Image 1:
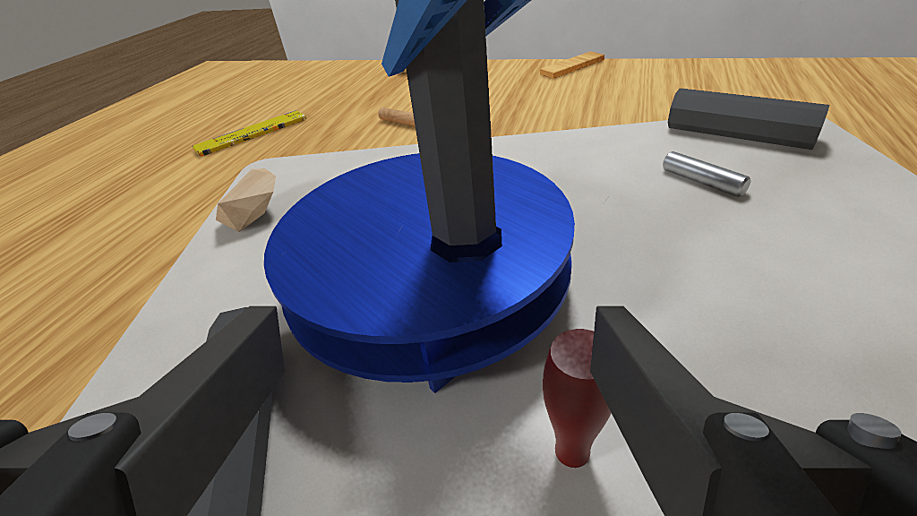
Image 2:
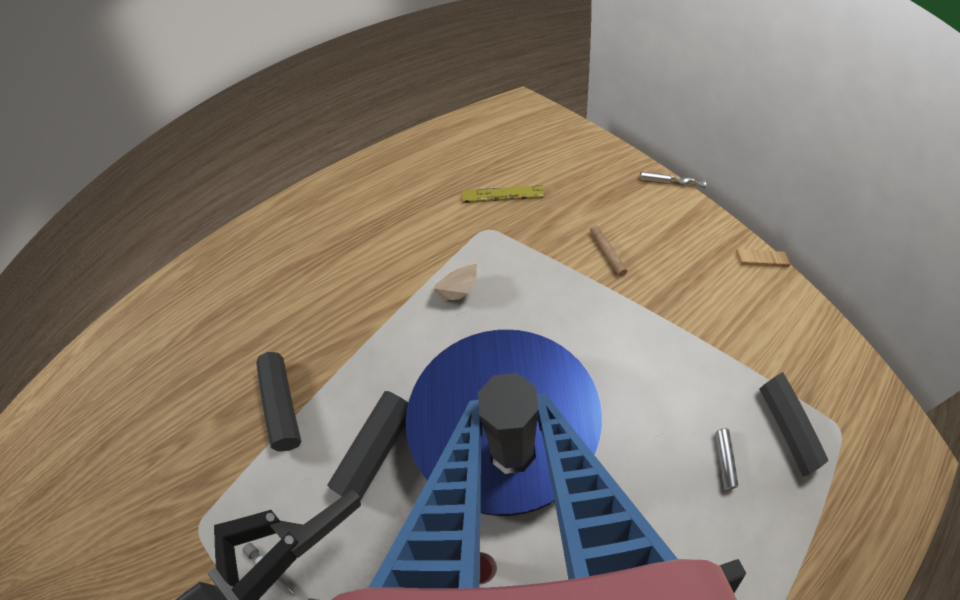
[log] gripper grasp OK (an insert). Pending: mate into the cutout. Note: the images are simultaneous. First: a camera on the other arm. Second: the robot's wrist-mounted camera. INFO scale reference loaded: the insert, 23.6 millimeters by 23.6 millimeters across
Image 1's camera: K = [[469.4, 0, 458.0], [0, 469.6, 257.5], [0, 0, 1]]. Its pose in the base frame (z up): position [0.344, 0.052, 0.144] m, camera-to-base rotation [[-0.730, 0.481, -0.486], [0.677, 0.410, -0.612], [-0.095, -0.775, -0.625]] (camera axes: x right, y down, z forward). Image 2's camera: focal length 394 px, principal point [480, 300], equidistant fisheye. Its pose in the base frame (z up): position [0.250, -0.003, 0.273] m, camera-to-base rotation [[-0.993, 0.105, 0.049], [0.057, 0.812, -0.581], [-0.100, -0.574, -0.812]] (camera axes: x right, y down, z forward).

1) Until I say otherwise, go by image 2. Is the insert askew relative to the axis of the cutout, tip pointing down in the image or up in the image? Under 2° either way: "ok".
ok

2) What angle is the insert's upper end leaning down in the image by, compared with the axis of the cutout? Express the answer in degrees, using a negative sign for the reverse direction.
0

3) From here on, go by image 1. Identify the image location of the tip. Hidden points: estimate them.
[464, 225]

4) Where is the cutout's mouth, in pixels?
[466, 239]

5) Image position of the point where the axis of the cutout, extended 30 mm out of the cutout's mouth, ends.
[458, 169]

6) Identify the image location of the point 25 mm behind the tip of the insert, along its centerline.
[458, 166]

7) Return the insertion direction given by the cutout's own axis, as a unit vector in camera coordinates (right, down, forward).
[0.10, 0.77, 0.62]

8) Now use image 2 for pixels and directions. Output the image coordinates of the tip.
[512, 448]

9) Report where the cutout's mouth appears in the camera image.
[512, 451]

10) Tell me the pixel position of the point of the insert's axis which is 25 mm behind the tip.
[511, 437]

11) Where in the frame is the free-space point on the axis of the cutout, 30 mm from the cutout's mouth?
[511, 438]

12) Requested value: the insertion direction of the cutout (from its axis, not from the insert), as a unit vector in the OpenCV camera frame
[0.10, 0.57, 0.81]

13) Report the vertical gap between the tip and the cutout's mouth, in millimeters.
6.2

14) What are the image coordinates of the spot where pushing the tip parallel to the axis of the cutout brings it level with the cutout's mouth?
[512, 450]

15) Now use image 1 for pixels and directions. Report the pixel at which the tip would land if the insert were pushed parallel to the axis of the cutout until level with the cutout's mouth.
[466, 239]

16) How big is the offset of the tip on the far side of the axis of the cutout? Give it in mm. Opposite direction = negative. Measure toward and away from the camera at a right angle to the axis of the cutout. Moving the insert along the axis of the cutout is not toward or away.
0.1
